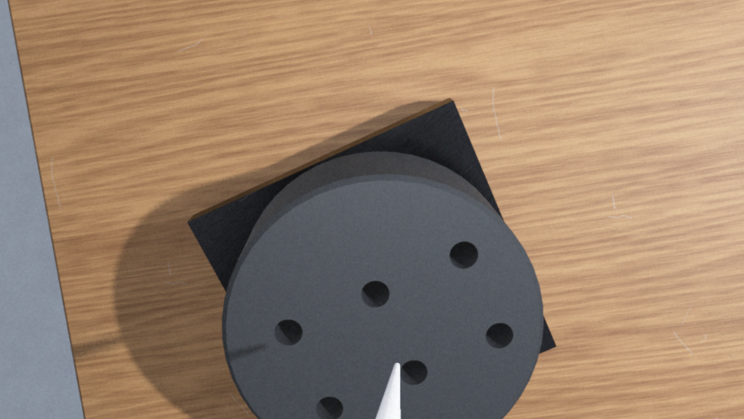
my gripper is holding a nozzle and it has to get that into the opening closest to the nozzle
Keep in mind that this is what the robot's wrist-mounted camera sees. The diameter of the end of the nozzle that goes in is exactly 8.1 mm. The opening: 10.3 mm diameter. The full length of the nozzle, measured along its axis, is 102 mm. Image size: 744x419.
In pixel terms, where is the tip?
(397, 365)
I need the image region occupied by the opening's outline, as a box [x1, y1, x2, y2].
[361, 280, 389, 307]
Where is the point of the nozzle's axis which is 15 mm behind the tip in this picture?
(392, 390)
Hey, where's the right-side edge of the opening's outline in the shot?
(389, 292)
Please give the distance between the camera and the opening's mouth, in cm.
24.1 cm
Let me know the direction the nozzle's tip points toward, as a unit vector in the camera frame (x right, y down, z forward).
[0.10, -0.22, 0.97]
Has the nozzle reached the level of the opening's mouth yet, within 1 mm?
no
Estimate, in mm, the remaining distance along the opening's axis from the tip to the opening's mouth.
47.8 mm
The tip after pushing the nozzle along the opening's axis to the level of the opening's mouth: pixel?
(387, 300)
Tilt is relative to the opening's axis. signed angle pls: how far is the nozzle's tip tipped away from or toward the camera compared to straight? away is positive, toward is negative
+3°
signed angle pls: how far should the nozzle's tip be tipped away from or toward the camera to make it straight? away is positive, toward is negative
-3°
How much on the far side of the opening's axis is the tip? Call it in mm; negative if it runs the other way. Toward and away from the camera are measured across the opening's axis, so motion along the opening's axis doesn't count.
3.1
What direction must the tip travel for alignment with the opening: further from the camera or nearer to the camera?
nearer
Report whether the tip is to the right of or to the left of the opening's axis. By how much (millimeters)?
4.2 mm right
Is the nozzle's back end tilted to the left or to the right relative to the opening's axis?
left
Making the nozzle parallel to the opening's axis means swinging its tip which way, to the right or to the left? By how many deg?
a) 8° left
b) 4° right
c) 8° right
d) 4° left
a
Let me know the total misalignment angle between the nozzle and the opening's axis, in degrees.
9
